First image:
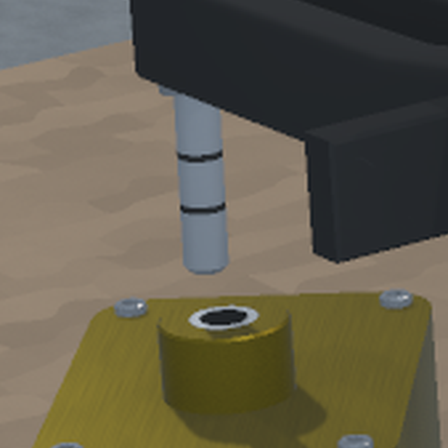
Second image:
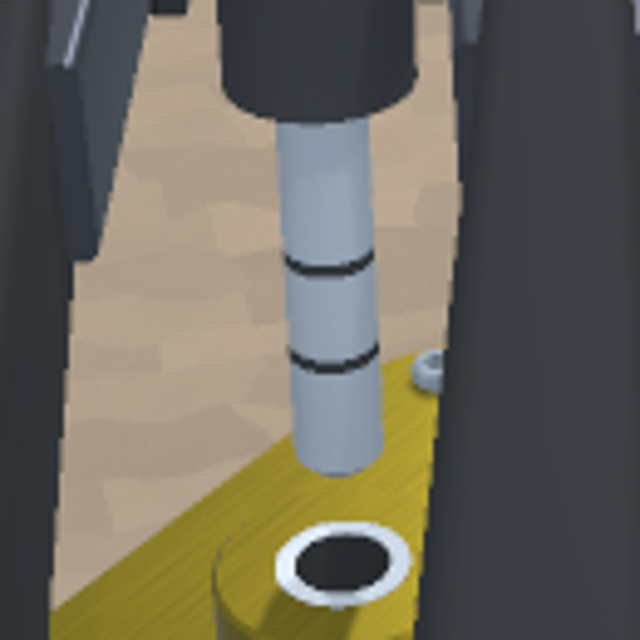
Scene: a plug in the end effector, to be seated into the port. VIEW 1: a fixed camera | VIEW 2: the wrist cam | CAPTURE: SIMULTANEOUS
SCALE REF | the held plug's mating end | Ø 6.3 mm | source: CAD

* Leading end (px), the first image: (206, 270)
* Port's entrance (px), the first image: (223, 317)
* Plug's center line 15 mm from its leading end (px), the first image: (200, 166)
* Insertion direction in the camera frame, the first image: [0.07, 0.95, 0.29]
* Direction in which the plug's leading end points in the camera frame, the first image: [0.05, 0.96, 0.28]
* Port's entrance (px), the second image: (342, 563)
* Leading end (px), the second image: (339, 458)
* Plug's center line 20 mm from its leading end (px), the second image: (326, 210)
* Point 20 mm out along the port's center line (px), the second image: (322, 316)
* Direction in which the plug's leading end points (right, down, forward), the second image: [0.04, 0.94, 0.33]
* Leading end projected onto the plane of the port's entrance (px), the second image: (345, 528)
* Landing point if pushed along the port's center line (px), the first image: (209, 310)
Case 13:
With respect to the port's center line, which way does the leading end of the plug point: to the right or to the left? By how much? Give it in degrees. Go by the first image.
1 deg left
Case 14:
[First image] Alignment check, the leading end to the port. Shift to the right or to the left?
Right
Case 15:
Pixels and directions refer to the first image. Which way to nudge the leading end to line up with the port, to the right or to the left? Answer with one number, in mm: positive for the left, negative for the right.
-2
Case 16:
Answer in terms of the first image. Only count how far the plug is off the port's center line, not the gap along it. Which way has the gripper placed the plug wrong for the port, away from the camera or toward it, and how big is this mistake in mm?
Away from the camera, 3 mm.
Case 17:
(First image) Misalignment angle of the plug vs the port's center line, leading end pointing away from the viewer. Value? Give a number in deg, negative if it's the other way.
-1
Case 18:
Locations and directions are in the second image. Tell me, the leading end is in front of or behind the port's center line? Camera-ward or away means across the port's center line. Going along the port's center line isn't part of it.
Behind
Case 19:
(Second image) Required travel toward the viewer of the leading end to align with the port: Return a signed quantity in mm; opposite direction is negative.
4
